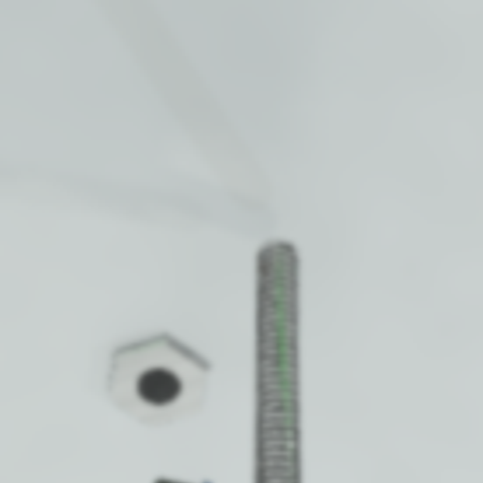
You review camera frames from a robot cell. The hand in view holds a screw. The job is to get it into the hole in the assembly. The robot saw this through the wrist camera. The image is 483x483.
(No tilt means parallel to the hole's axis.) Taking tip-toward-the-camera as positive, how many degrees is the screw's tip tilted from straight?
6 degrees

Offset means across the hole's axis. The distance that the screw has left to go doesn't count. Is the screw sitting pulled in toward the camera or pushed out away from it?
Pulled in toward the camera, 16 mm.

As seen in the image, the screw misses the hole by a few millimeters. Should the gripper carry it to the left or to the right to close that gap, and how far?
To the left, 11 mm

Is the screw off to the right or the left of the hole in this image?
The right
